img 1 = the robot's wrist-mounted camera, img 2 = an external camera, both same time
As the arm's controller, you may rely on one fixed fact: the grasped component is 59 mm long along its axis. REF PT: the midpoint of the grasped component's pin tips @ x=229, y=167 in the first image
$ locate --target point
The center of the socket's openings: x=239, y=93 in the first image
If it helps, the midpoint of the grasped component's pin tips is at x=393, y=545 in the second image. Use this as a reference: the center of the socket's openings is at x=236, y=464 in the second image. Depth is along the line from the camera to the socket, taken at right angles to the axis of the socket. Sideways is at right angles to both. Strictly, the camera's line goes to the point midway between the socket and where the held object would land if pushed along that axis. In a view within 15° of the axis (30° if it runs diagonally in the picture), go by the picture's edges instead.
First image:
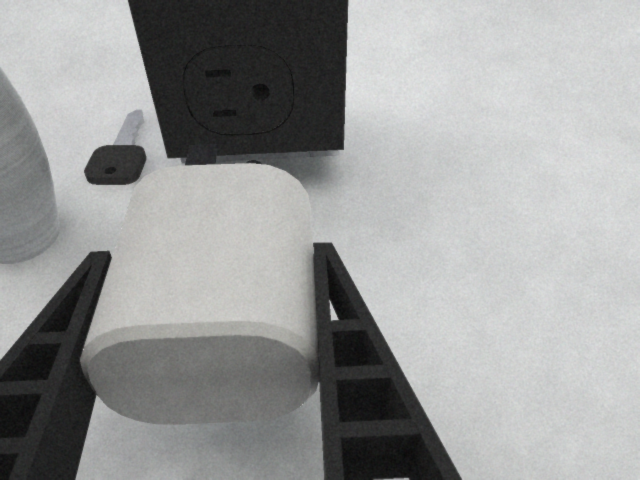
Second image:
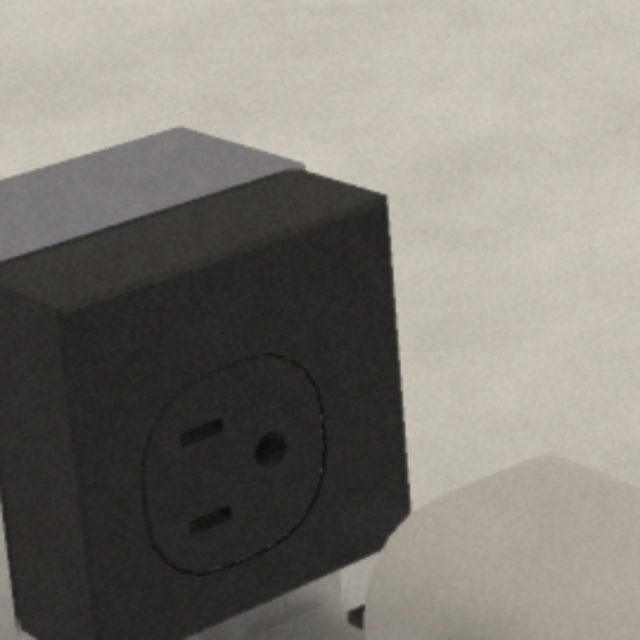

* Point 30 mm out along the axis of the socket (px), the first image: x=235, y=157
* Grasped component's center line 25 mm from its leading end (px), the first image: x=220, y=240
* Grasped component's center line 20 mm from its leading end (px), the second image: x=501, y=596
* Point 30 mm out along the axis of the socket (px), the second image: x=381, y=532
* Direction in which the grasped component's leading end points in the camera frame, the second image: [-0.59, -0.14, 0.80]
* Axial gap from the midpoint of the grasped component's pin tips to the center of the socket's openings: 33.8 mm
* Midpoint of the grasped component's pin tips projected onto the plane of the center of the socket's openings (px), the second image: x=228, y=467
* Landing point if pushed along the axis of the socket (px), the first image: x=234, y=93

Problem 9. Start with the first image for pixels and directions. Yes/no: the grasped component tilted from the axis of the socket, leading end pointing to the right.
Yes

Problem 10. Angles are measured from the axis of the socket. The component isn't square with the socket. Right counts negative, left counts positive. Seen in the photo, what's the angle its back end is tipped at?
2°

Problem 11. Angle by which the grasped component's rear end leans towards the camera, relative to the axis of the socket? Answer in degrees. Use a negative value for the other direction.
1

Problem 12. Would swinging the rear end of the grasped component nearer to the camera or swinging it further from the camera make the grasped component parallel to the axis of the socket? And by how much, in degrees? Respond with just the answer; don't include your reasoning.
1 degree further

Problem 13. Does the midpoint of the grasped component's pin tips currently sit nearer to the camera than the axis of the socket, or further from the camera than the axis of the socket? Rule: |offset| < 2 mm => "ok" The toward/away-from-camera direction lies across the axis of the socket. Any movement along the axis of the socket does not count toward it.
ok
